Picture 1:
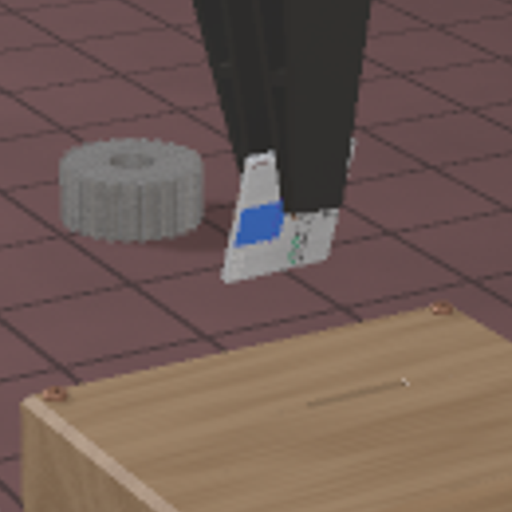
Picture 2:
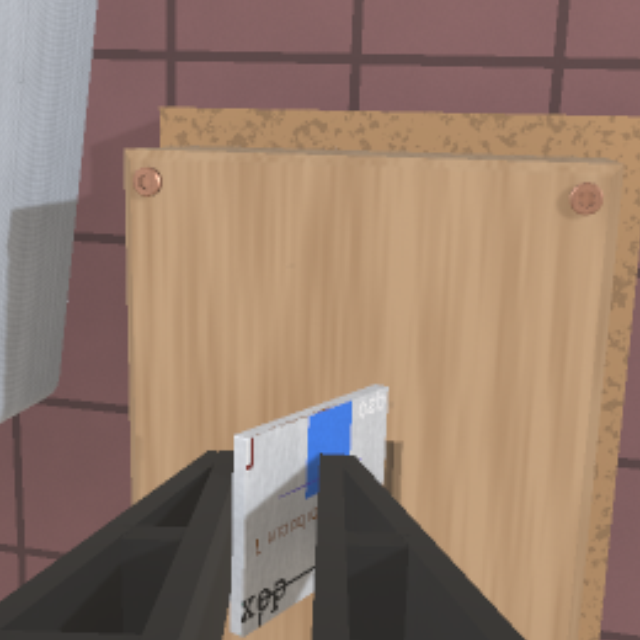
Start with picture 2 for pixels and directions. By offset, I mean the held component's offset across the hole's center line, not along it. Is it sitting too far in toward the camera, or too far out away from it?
Too far in toward the camera

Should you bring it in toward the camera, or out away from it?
Out away from it

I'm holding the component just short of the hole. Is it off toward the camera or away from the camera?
It's off toward the camera.

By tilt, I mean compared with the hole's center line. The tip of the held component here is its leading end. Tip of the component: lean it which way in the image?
Left

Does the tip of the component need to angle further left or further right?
Further left
